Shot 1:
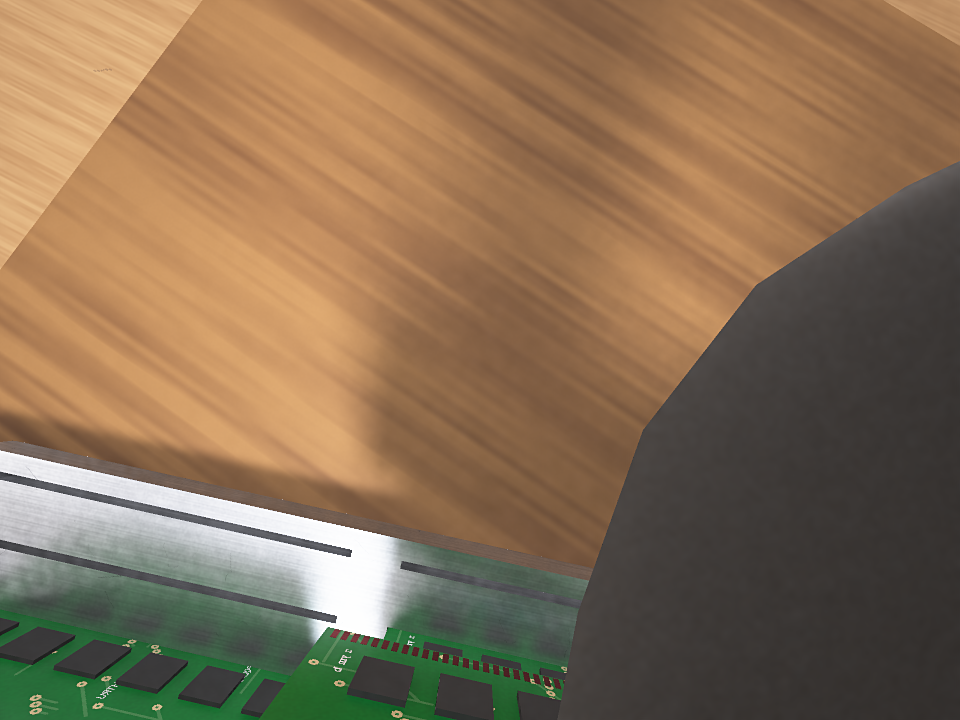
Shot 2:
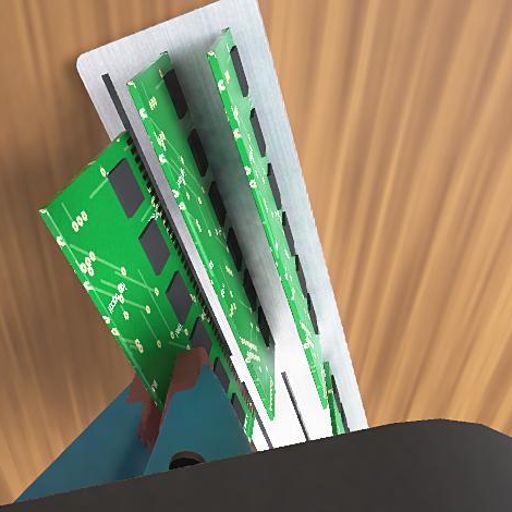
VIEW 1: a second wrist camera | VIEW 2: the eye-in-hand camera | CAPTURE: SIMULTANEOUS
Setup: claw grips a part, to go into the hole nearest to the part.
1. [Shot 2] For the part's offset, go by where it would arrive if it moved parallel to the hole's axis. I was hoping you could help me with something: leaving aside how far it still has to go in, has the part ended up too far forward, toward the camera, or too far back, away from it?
back
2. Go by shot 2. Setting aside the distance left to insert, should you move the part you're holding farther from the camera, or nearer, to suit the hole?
Nearer
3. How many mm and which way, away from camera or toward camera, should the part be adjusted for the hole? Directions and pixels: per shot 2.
4.0 mm toward the camera.
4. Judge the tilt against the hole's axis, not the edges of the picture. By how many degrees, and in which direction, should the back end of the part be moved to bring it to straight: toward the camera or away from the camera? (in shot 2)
3°, toward the camera
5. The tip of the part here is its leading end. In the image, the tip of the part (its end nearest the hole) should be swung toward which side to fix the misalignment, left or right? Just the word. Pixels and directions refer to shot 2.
left
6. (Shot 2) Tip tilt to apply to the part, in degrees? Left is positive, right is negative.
+4°
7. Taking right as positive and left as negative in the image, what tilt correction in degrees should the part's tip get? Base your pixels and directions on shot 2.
-4°
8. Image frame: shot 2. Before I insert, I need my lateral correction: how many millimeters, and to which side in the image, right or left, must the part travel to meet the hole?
10.9 mm, left
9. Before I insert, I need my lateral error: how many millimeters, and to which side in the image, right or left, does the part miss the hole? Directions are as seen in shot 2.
10.9 mm, right
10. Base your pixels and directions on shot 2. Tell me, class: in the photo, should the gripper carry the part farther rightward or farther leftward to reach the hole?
It should carry it farther leftward.
